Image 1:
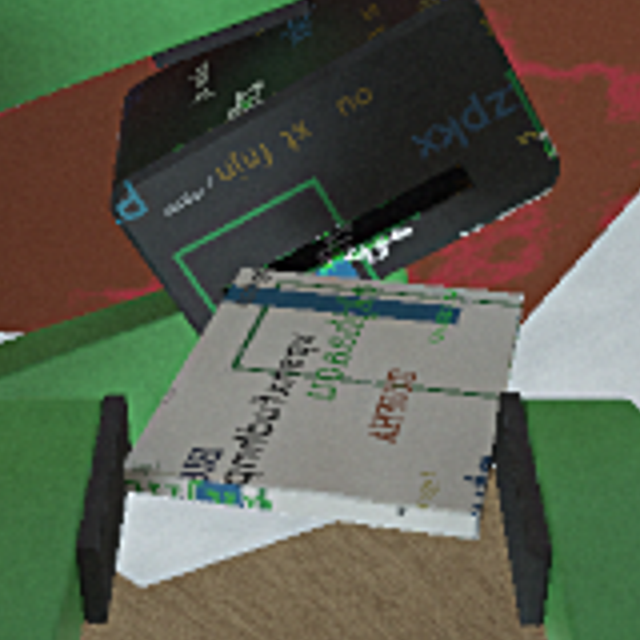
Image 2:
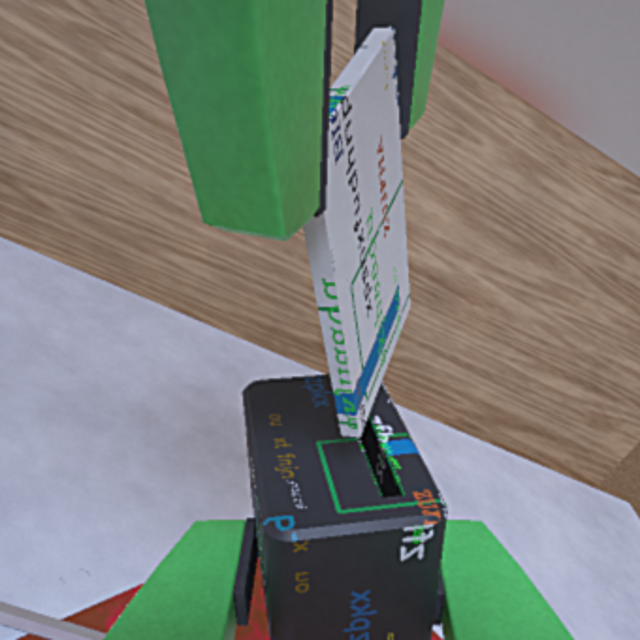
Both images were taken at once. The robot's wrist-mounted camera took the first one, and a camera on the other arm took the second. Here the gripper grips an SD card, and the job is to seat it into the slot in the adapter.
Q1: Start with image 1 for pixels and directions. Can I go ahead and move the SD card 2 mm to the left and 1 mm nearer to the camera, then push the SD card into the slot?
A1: Not yet. Swing the SD card's tail end 15° to the right and 6° further from the camera, pivoting on its leading end. Turn it 29° anticlockwise, as seen from its tail end. Then make that move, and push it straight in.
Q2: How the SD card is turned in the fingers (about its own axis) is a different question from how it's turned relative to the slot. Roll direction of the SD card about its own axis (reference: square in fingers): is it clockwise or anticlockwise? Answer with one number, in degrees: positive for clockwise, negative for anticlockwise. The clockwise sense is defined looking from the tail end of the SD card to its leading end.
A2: 0
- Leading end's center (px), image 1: (379, 290)
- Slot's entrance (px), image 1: (346, 239)
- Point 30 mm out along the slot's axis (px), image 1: (381, 430)
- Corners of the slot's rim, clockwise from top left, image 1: (223, 290), (460, 164), (473, 186), (237, 310)
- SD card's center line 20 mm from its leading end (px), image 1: (331, 410)
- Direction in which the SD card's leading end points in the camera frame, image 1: [0.26, -0.45, 0.85]
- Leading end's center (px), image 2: (378, 366)
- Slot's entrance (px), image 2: (369, 439)
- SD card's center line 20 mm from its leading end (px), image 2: (361, 211)
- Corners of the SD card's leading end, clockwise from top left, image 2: (395, 306), (410, 307), (359, 438), (341, 436)
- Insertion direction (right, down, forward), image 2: [0.00, 0.81, 0.59]
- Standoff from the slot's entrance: 9 mm
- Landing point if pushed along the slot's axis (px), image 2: (376, 431)
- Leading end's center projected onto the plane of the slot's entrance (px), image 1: (369, 240)
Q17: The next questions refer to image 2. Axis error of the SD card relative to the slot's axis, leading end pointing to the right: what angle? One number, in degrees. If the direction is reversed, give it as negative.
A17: 7
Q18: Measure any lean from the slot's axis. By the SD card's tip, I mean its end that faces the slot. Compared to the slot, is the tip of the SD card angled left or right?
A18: Right.
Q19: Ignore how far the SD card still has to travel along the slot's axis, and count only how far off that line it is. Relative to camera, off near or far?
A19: Far
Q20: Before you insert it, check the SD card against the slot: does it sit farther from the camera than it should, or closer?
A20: Farther
